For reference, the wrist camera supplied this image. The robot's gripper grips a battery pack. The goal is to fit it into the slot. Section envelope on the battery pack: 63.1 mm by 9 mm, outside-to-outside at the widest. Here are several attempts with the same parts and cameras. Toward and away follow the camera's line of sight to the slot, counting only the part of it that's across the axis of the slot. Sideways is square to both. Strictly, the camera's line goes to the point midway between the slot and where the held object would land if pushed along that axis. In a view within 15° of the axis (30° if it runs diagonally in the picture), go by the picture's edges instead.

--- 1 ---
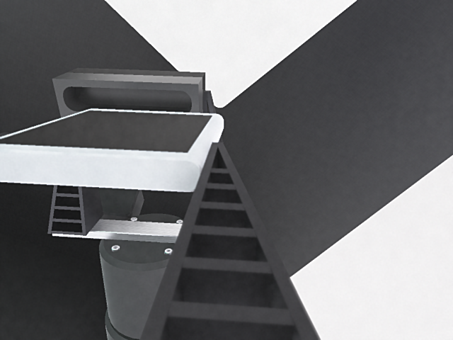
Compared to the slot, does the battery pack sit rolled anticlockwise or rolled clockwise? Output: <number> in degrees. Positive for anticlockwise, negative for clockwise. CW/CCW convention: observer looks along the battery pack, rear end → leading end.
0
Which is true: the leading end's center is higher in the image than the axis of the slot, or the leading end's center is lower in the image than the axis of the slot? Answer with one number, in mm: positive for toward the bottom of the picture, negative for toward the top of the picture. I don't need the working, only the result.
1.8
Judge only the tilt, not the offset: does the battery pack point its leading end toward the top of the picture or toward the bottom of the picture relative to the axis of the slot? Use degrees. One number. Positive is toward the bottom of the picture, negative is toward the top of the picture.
9
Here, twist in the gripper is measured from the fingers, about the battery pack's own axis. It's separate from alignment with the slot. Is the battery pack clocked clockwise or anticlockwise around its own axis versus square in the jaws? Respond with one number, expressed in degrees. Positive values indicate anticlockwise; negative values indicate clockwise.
0
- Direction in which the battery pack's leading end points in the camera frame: [0.06, -0.32, 0.95]

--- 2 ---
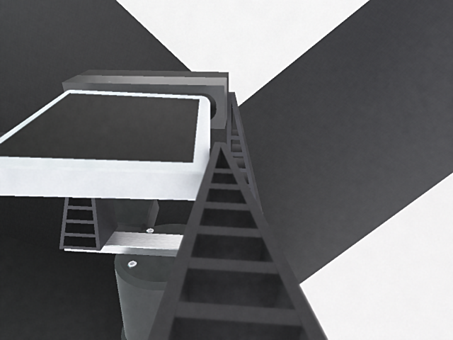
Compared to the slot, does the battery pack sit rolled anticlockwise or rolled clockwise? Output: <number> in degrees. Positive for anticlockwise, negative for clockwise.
-4
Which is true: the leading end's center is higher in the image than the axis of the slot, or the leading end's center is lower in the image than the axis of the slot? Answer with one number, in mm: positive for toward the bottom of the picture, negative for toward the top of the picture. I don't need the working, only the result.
-3.6
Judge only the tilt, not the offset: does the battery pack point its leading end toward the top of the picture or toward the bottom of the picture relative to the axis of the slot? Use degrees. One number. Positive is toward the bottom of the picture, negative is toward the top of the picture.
0
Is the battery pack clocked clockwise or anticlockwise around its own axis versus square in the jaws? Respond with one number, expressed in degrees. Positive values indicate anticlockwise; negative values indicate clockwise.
-2
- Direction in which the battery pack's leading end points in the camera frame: [-0.05, -0.48, 0.88]

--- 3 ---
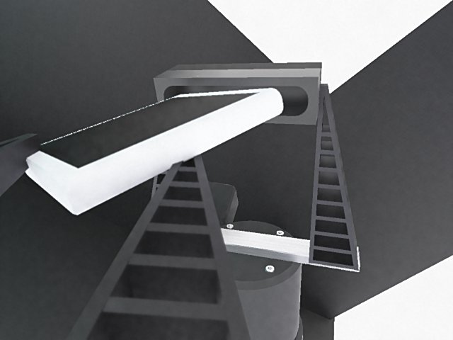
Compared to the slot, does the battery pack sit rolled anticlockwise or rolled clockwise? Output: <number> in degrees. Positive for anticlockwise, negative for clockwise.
12
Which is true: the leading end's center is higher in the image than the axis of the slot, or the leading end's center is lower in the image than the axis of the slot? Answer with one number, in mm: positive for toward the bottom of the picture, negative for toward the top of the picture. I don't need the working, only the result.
-5.1
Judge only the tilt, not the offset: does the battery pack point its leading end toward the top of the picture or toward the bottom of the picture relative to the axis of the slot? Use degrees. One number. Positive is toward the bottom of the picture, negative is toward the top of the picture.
-5
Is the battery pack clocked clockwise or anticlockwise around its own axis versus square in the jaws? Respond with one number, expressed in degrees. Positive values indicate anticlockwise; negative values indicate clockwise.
21
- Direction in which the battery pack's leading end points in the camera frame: [0.73, -0.41, 0.54]

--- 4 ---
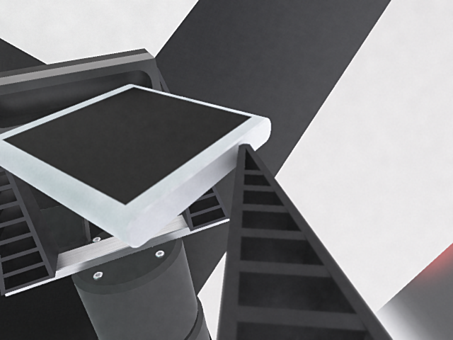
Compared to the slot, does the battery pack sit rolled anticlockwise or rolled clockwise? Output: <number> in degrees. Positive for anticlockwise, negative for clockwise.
-1
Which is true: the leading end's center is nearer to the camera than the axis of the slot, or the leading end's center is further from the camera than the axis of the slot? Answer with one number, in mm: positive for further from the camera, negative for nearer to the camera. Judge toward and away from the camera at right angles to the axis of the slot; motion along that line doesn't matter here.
2.9
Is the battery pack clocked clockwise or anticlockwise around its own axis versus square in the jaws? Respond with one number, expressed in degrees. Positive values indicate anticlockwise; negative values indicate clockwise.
6
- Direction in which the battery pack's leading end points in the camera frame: [-0.82, -0.29, 0.50]

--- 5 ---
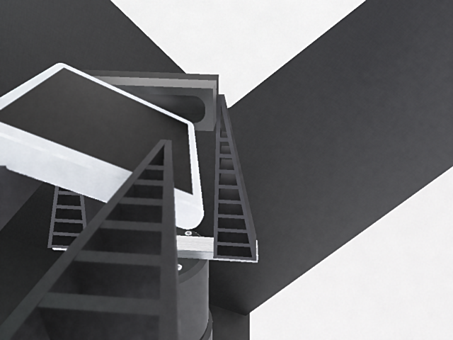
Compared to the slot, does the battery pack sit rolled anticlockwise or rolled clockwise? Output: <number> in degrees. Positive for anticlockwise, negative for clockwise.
-28
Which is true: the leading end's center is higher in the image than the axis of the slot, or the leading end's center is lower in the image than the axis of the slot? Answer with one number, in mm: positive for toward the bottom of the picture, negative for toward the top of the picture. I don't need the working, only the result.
-4.3
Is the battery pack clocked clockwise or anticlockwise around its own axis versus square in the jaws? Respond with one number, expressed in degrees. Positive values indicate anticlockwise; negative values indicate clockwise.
-28
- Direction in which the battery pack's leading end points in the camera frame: [-0.13, -0.47, 0.87]

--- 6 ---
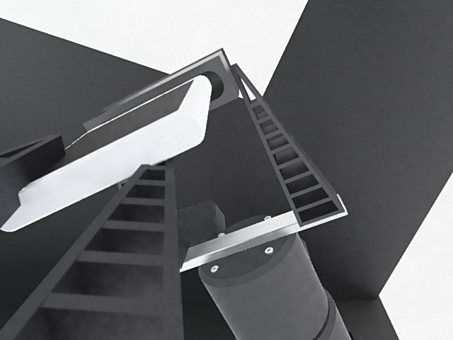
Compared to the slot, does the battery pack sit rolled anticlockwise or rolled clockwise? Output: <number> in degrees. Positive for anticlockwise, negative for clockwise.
0
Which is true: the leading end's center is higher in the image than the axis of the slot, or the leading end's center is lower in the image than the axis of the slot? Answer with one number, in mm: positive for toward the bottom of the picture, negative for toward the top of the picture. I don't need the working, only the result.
-1.6
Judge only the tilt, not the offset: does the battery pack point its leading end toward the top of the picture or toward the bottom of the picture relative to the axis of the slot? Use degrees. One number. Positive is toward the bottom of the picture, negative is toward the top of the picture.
4
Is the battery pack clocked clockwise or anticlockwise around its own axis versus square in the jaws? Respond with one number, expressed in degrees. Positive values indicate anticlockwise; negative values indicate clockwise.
27
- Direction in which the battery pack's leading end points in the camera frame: [-0.02, -0.39, 0.92]

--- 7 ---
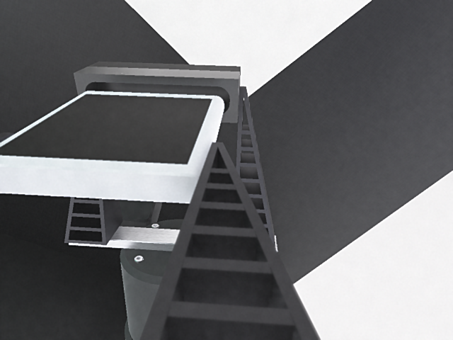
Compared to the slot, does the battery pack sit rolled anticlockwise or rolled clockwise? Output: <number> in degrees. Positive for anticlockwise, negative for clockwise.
0
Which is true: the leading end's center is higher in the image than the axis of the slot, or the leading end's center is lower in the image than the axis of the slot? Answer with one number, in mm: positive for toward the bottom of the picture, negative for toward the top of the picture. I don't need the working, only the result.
0.0
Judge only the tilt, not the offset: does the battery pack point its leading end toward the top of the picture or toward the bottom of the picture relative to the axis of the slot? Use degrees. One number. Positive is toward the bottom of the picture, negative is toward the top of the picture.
0
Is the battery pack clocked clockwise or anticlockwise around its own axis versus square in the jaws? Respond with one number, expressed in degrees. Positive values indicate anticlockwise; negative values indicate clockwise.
0
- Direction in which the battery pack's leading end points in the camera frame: [0.07, -0.48, 0.88]

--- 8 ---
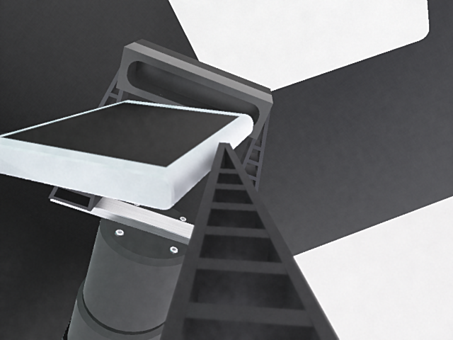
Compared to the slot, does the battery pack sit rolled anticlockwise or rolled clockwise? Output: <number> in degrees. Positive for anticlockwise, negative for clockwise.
19
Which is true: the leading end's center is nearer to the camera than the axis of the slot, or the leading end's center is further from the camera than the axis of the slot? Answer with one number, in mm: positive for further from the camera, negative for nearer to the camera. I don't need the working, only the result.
4.0
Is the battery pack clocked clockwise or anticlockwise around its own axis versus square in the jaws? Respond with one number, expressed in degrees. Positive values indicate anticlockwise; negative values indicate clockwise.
-1
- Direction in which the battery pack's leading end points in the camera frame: [0.33, -0.35, 0.88]
